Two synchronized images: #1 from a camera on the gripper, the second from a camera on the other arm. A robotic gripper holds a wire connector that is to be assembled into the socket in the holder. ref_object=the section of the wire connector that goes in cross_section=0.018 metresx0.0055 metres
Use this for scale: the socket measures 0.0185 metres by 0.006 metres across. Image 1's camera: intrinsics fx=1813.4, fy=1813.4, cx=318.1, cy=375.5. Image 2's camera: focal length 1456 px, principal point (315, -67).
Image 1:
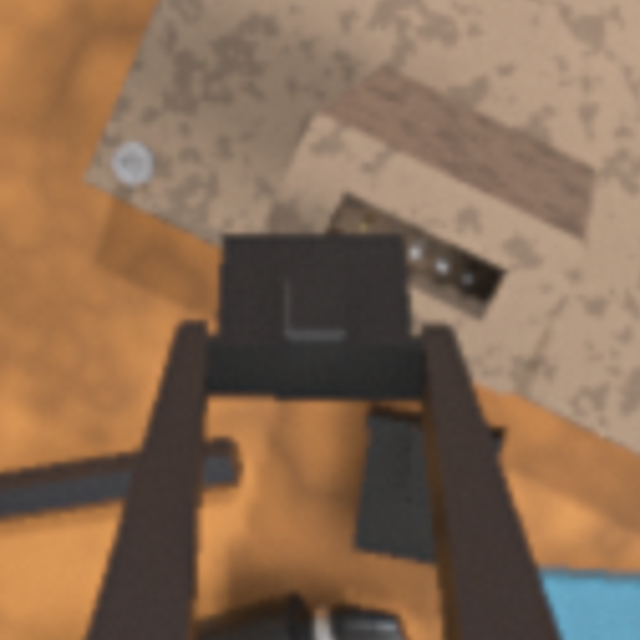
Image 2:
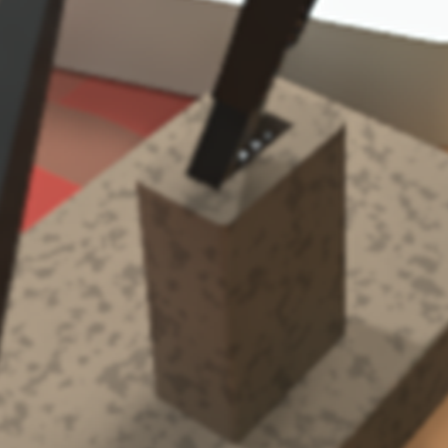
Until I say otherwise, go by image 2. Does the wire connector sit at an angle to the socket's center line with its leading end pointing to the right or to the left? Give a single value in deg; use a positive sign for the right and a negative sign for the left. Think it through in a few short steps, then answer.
Leading end at (219, 155)
10 mm back along its center line: (241, 99)
If it were straight, that would be at (216, 100)
The difference has a component of 25.5 px to the right
At about 7.03 px/mm, that's 25.5 / 7.03 = 3.6 mm
Its back end leans asin(3.6 / 10) = 21° that way, so its leading end points to the left
Final answer: -21
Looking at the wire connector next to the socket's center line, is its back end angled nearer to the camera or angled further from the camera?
Further
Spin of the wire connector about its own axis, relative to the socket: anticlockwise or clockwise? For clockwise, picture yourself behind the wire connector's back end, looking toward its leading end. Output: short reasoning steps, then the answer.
Across its leading end, its midline runs from (202, 147) to (236, 163)
Matched to the socket, that would run from (205, 144) to (233, 166)
So it's rolled about 22° anticlockwise
Final answer: Anticlockwise
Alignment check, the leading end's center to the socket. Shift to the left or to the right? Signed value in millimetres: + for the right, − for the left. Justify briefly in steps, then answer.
Leading end at (219, 155), socket at (243, 147)
Gap along the axis ≈ 6.0 mm
Pushed straight in, it lands at (221, 187)
Its miss has a component of 24.2 px to the left
Scale that way ≈ 6.66 px/mm
Offset = 24.2 / 6.66 = 3.6 mm
Final answer: 3.6
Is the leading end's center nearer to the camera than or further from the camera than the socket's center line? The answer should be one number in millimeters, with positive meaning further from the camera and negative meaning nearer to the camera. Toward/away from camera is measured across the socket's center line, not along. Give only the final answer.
-8.8
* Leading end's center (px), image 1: (312, 256)
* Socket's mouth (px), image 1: (413, 256)
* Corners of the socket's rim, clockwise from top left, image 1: (344, 190), (508, 270), (482, 321), (320, 242)
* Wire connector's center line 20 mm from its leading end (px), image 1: (315, 369)
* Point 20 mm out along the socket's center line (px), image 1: (386, 301)
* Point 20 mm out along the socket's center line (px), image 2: (238, 40)
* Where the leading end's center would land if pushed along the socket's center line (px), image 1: (322, 244)
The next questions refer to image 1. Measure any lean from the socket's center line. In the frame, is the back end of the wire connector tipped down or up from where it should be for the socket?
down
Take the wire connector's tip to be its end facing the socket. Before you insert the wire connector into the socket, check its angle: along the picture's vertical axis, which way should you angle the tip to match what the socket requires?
Down
